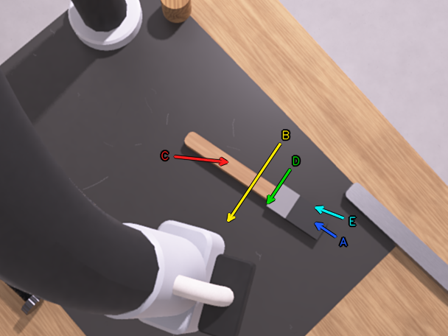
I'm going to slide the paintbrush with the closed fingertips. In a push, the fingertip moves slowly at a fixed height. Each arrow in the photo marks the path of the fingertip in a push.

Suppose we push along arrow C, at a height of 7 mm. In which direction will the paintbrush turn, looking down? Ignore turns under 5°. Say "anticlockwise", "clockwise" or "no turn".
clockwise
